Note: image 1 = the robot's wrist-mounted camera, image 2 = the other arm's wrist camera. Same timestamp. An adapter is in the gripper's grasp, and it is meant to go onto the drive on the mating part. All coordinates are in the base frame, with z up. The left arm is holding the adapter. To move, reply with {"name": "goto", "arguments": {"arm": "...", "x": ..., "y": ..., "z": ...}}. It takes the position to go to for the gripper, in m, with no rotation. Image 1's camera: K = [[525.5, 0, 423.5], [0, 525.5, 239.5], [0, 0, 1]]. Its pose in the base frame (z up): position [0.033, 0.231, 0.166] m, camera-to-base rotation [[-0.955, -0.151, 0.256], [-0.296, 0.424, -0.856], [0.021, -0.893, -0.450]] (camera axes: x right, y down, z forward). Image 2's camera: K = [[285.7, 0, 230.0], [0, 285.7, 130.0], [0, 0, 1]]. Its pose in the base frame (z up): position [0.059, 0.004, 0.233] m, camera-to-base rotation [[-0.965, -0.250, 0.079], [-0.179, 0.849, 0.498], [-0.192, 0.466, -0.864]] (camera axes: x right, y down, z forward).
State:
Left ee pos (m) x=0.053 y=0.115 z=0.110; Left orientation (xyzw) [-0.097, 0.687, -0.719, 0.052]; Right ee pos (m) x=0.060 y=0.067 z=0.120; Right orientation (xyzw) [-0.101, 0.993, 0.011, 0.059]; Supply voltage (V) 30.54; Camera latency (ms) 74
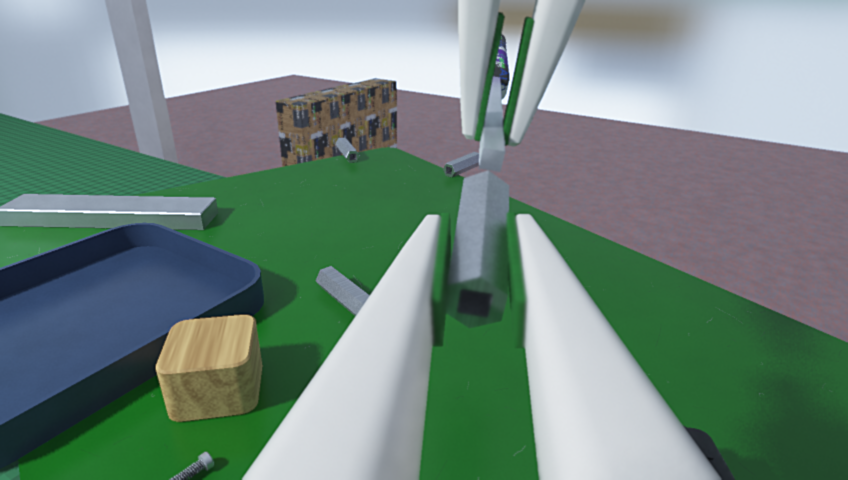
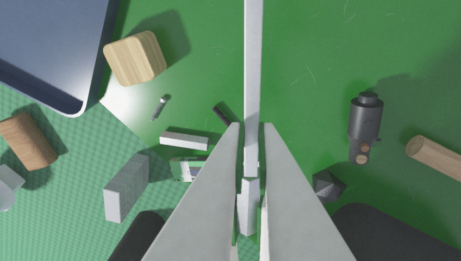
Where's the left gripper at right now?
x=0.053 y=0.115 z=0.110
